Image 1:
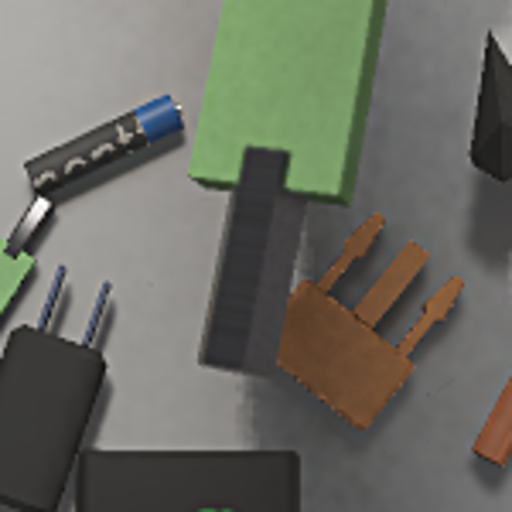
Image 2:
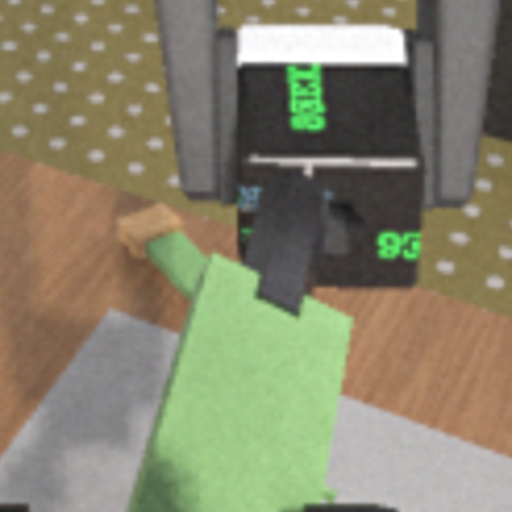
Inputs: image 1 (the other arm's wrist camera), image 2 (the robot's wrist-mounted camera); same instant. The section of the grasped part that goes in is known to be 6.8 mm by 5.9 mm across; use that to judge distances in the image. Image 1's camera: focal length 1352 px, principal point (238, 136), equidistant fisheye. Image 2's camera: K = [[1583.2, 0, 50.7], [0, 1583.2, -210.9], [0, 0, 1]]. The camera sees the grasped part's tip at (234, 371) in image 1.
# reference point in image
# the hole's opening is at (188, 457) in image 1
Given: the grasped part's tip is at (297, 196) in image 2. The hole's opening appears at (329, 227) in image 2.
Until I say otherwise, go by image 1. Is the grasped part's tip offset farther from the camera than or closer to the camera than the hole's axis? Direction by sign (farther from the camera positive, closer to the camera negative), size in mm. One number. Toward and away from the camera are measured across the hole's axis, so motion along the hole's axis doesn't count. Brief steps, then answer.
Image 1: tip at (234, 371), hole at (188, 457)
Image 2: tip at (297, 196), hole at (329, 227)
Let g be the gap along the axis, d the offset away from image 1's camera, and s the offset to the right in image 1
s ≈ 3.9 mm
In image 1 it looks 7.0 mm out along the axis: 1.0 g - 0.06 d = 7.0
In image 2 it looks -3.0 mm out along the axis: 0.68 g + 0.73 d - 0.08 s = -3.0
Solving: g = 6.4 mm, d = -9.7 mm
Final answer: -9.7

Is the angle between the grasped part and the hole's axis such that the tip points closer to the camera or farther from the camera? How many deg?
4° farther

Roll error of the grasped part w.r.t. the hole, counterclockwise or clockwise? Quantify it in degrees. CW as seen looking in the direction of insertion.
21° clockwise

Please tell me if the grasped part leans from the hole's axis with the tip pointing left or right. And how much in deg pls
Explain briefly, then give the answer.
Tip at (234, 371)
30 mm back along its center line: (301, 23)
If it were straight, that would be at (234, 26)
The difference has a component of 66.3 px right
At about 11.59 px/mm, that's 66.3 / 11.59 = 5.7 mm
Its rear end leans asin(5.7 / 30) = 11° that way, so its tip points left
Final answer: 11° left

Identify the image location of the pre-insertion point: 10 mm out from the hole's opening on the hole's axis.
(188, 344)

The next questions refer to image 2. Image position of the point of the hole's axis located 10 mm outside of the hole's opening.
(336, 301)

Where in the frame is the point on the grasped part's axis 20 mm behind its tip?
(263, 340)

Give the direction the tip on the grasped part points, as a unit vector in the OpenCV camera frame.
[0.28, -0.38, 0.88]

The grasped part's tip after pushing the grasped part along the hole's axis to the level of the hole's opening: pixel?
(295, 152)

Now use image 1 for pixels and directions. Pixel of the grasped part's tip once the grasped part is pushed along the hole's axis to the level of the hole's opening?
(234, 449)
